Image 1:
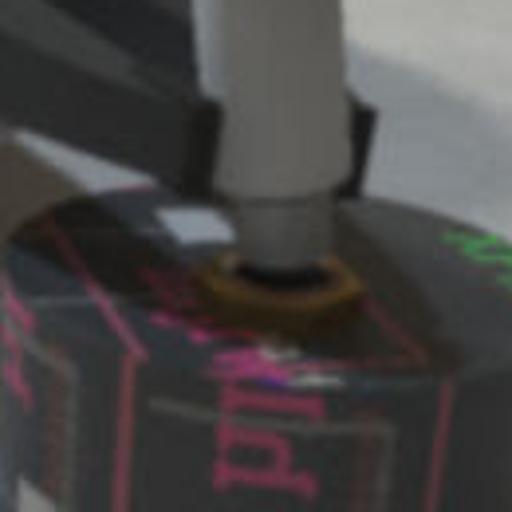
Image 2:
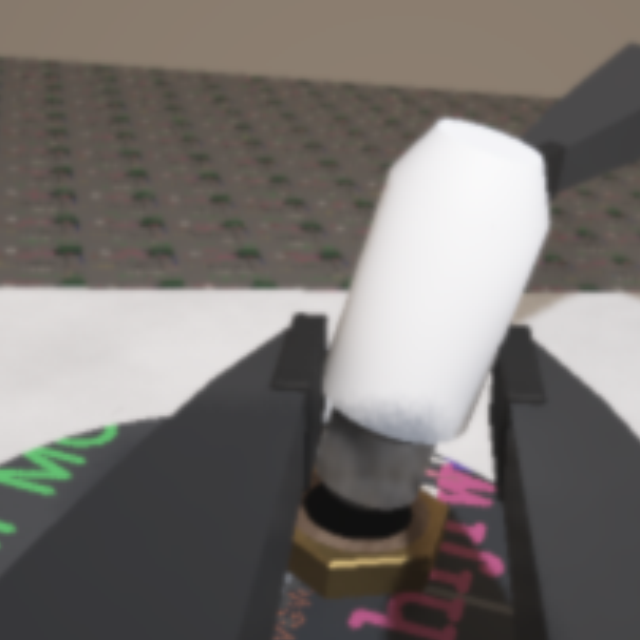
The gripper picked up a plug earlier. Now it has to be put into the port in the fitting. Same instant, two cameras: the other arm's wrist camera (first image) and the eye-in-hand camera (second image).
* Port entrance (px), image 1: (281, 274)
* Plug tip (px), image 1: (286, 259)
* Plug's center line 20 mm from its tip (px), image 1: (277, 131)
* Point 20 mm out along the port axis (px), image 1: (294, 143)
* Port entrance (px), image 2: (358, 508)
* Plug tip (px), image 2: (361, 487)
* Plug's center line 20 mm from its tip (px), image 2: (409, 358)
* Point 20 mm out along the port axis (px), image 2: (377, 373)
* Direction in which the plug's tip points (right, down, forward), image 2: [-0.32, 0.89, 0.32]
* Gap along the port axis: 2.6 mm
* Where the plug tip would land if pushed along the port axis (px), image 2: (359, 504)
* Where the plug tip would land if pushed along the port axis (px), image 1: (284, 276)

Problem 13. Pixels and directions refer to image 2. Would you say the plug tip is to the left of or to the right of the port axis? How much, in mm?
0.1 mm right

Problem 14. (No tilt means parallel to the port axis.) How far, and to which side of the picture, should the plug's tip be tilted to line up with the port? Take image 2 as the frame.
10° to the right

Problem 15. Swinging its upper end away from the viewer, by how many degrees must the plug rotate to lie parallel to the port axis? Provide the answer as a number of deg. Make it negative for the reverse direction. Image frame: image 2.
0

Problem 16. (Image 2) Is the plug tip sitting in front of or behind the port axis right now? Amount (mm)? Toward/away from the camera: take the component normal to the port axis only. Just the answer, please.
1.0 mm behind
